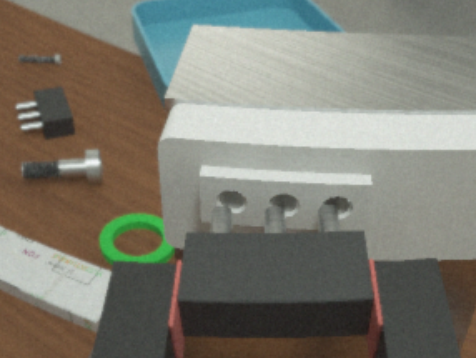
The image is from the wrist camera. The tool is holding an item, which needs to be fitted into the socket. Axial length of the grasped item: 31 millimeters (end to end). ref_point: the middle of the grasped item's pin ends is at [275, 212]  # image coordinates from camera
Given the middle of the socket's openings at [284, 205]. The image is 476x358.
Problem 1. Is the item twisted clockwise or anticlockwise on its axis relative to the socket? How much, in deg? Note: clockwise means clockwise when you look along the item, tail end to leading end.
anticlockwise, 2°

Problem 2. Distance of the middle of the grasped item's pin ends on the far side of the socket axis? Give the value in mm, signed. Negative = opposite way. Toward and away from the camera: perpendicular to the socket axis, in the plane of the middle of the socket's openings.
1

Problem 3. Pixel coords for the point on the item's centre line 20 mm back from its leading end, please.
[275, 279]

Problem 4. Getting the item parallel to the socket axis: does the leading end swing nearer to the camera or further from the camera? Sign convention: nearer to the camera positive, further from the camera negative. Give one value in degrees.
-3

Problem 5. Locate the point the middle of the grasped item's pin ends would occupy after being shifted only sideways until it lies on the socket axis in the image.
[283, 209]

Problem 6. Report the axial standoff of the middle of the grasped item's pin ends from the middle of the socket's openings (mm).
1 mm

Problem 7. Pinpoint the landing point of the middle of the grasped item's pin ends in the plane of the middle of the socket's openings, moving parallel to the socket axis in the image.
[275, 209]

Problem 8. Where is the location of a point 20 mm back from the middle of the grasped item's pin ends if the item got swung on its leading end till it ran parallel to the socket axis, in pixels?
[268, 275]

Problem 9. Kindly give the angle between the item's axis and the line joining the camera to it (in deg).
45°

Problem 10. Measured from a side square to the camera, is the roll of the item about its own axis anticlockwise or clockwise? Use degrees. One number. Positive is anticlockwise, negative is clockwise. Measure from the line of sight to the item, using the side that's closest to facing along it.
0

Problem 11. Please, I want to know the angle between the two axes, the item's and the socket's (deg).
5°
